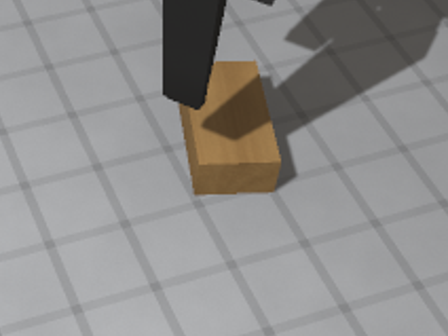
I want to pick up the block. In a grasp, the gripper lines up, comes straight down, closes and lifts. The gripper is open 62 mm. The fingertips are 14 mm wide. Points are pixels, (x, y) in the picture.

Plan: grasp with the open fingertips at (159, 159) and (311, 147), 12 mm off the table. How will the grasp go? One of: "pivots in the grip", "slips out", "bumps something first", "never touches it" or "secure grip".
secure grip
